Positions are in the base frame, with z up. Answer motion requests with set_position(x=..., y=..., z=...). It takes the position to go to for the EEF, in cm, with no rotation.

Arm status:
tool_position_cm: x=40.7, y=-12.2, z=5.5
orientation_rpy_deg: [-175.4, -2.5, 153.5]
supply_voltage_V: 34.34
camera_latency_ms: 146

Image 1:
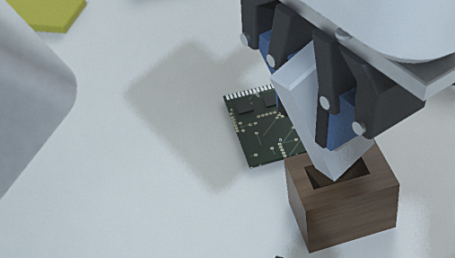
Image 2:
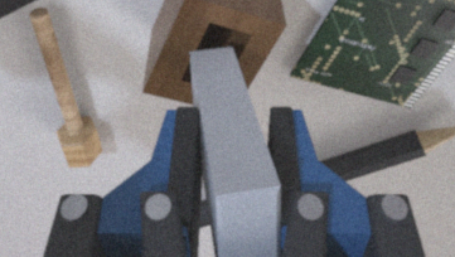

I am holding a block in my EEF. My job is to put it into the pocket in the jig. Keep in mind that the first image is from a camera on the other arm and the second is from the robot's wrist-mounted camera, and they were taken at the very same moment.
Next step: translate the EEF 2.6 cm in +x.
set_position(x=43.3, y=-12.2, z=5.5)
